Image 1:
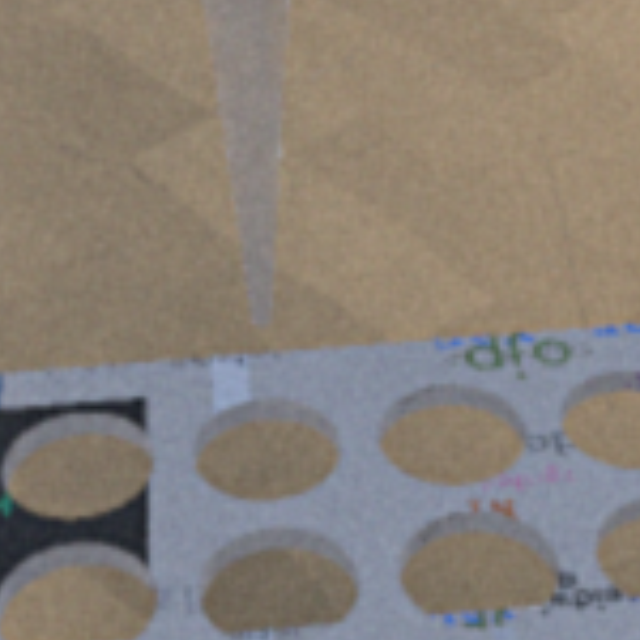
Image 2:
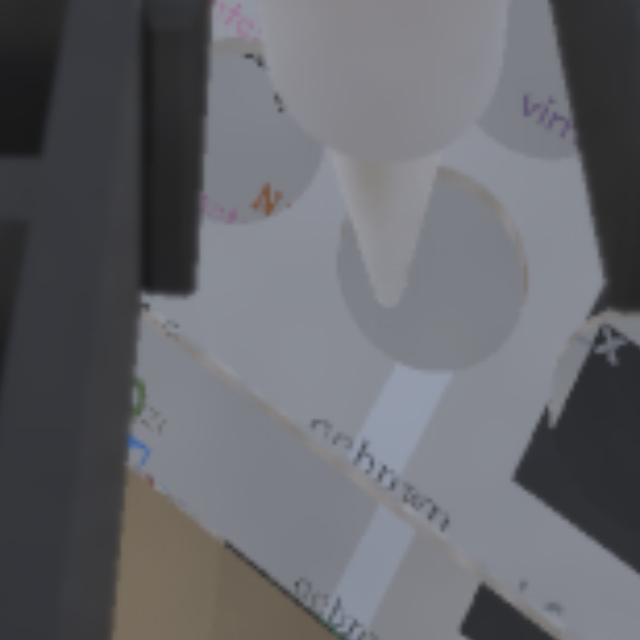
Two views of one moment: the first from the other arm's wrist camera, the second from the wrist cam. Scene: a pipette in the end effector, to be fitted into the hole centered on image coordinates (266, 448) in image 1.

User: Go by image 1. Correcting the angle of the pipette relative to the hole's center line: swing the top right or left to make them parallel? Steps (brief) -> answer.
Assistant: Leading end at (261, 321)
30 mm back along its center line: (249, 60)
If it were straight, that would be at (241, 73)
The difference has a component of 8.9 px right
At about 10.44 px/mm, that's 8.9 / 10.44 = 0.9 mm
Its top leans asin(0.9 / 30) = 2° that way, so its leading end points left
So: Left
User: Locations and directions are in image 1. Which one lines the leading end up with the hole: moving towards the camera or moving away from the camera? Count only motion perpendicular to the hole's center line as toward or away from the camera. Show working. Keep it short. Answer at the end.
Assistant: Image 1: leading end at (261, 321), hole at (266, 448)
Image 2: leading end at (388, 292), hole at (431, 264)
Let g be the gap along the axis, d the offset away from image 1's camera, and s the offset to the right in image 1
s ≈ 0.6 mm
In image 1 it looks 13.7 mm out along the axis: 0.73 g + 0.68 d = 13.7
In image 2 it looks -2.8 mm out along the axis: 0.34 g - 0.9 d + 0.28 s = -2.8
Solving: g = 11.6 mm, d = 7.7 mm
So: Towards
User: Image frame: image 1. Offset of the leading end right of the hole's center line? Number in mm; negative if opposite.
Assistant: 0.6
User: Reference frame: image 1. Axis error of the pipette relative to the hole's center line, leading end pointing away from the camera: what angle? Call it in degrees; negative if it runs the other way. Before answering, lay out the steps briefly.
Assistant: If it were straight, the pipette would be seen about 51° from end-on
It's seen about 56° from end-on
Its top leans 56 - 51 = 5° away from the camera, so its leading end points towards the camera
So: -5
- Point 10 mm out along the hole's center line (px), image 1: (260, 379)
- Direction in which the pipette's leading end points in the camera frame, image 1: [-0.01, 0.75, 0.66]
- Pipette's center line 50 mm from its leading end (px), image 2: (382, 35)
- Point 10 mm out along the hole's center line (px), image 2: (441, 218)
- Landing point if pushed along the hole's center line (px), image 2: (380, 343)
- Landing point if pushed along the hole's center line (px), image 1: (268, 401)
